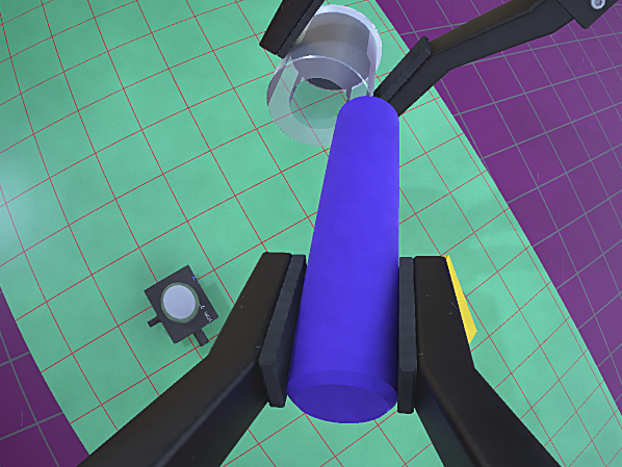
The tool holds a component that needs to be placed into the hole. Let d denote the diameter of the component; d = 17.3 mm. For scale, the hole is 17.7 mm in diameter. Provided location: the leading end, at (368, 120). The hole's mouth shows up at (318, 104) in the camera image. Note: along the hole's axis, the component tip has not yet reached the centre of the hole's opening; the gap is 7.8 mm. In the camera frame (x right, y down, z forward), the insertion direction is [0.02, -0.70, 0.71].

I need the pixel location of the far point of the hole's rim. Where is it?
(314, 128)

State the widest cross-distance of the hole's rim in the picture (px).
60 px

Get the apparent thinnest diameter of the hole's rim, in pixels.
51 px

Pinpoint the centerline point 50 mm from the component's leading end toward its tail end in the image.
(354, 251)

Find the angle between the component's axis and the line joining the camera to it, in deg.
31 degrees

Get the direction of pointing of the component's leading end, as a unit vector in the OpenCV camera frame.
[0.02, -0.67, 0.74]

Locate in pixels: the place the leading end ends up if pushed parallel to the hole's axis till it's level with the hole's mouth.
(369, 106)

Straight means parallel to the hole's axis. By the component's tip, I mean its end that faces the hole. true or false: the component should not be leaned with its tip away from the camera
true

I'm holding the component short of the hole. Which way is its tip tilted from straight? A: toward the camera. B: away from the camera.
B

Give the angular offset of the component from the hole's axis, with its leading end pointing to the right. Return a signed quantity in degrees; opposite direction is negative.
0

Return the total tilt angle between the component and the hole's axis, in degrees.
2 degrees
